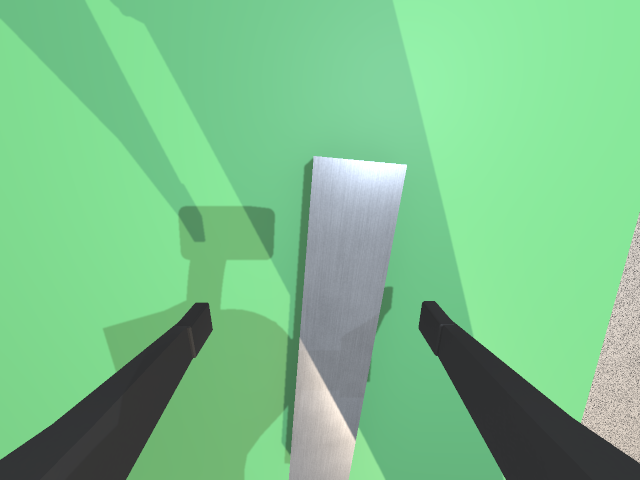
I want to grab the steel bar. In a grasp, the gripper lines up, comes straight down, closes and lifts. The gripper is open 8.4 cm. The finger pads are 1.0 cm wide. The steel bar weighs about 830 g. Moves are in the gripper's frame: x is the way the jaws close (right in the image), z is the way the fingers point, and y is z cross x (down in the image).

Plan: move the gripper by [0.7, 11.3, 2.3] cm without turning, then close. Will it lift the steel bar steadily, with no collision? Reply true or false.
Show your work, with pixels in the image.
Open fingertips: [260, 449] and [393, 447]
Their height above the table: 0.6 cm
Way in: clear.
The fingers overlap it by 0.9 cm from their tips.
Width at the pads: 3.6 cm
Once gripped, the pads press on it head-on.
Weight: about 830 g
Center of mass: [333, 349], 7.8 cm horizontally from the middle of where it's gripped
That's more twist than the pads can resist.
Answer: false

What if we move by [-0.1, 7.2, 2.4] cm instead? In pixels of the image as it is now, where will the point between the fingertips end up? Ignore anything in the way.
[315, 397]
